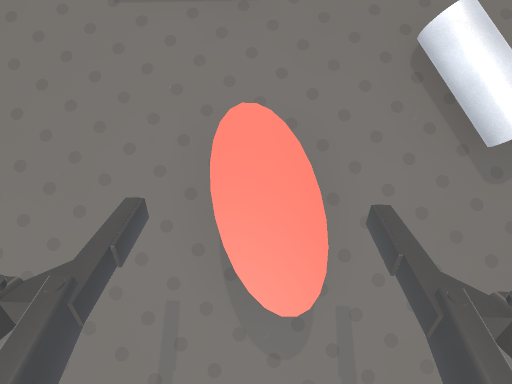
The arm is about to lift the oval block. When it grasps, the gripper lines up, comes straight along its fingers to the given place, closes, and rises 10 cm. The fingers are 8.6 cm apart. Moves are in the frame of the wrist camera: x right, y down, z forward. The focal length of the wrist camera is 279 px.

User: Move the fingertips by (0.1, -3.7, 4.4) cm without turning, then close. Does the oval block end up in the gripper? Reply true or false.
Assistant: true

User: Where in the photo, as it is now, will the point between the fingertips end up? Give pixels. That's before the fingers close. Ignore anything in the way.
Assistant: (259, 137)

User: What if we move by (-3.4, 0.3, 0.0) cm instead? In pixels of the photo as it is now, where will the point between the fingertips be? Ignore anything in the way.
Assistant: (169, 219)

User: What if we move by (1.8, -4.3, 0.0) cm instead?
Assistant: (302, 100)
